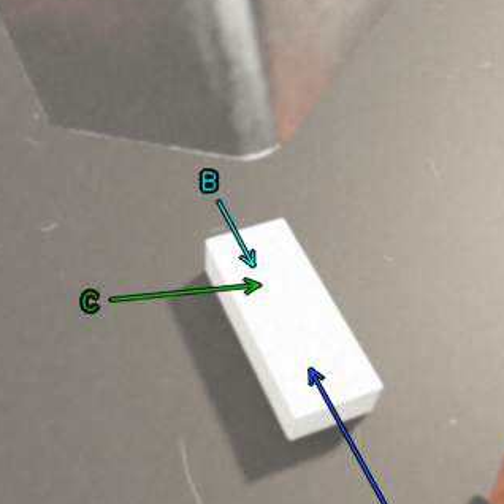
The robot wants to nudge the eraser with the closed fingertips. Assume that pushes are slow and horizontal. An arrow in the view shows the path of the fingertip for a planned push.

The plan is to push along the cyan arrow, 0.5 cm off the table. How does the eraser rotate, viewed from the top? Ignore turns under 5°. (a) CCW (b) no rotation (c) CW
b
